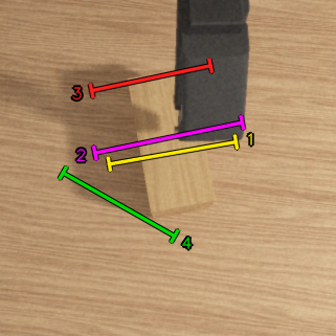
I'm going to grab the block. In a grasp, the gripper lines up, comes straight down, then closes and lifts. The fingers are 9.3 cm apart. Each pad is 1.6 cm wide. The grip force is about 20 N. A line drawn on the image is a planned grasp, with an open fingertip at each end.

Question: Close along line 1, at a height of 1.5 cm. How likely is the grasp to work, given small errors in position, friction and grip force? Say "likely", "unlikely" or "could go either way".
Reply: likely
